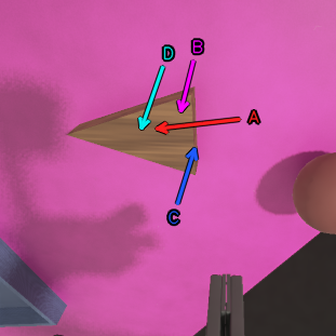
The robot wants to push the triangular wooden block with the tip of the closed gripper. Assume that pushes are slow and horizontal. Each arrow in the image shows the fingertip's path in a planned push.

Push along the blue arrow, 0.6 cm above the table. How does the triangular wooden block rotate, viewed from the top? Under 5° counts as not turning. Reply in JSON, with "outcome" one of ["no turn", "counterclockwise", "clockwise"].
{"outcome": "counterclockwise"}
